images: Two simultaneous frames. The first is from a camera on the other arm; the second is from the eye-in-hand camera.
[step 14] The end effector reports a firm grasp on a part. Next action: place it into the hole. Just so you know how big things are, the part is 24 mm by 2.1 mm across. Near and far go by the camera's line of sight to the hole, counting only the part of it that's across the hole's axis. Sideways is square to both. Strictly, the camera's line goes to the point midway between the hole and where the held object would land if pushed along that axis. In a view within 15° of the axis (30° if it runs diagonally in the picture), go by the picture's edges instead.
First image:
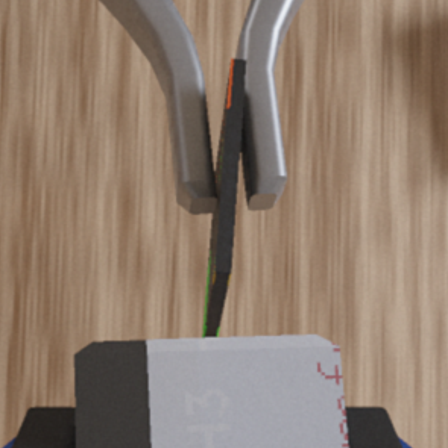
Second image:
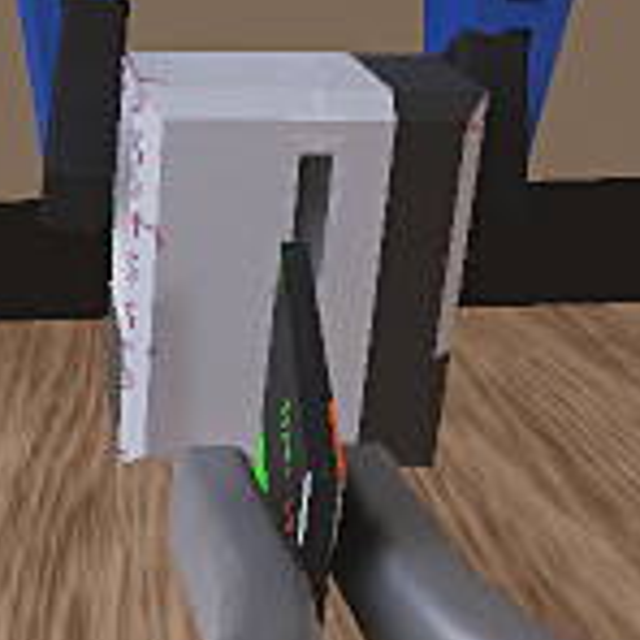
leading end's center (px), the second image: (279, 374)

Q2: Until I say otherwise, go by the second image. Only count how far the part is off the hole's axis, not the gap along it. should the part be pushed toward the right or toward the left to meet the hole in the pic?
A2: toward the right

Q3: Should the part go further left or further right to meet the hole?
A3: right

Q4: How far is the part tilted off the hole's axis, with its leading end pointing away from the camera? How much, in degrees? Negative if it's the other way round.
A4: -1

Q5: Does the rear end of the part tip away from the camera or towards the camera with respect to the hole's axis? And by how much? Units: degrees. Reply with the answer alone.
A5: 1 deg away
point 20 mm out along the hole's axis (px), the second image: (359, 392)
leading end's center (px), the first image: (215, 314)
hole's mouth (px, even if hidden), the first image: (193, 374)

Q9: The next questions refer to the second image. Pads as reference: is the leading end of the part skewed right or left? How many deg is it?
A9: 11 deg right
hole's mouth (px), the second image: (303, 291)

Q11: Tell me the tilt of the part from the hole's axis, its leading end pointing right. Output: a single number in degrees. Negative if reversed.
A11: +9

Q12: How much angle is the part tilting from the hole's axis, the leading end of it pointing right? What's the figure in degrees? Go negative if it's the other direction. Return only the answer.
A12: +9
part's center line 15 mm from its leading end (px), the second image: (288, 478)
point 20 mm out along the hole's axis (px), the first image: (186, 229)

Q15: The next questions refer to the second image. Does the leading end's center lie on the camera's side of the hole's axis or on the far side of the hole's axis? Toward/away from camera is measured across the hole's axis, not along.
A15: far side
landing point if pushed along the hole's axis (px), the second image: (259, 329)
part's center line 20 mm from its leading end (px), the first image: (224, 185)
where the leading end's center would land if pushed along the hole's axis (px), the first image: (219, 380)
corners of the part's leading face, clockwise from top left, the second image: (280, 239), (307, 241), (277, 496), (253, 494)
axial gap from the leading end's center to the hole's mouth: 9 mm

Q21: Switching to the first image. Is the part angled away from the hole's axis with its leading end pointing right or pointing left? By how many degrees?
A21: 7 deg left

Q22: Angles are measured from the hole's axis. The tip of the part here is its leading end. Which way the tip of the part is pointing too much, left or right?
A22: It points too much to the left.

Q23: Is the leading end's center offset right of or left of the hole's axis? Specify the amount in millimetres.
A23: 3 mm right

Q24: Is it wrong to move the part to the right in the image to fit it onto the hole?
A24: Yes
